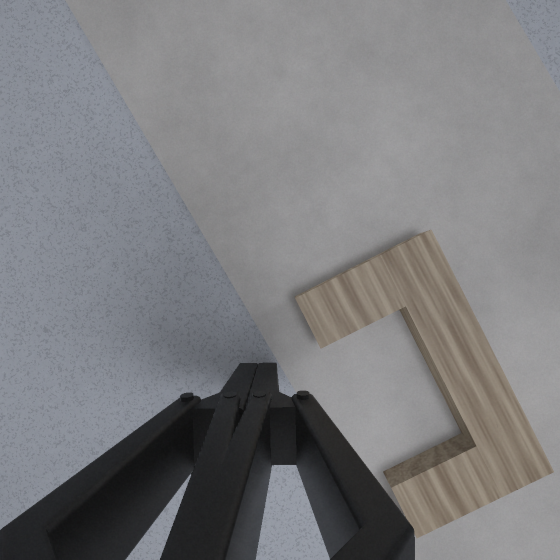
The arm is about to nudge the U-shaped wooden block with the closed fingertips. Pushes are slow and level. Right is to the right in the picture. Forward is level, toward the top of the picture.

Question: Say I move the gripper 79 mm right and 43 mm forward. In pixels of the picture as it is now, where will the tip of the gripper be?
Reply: (414, 297)

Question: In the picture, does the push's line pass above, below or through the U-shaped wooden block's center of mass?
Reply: Above it

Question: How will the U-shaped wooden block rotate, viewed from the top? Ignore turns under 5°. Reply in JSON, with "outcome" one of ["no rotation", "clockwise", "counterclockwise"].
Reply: {"outcome": "clockwise"}
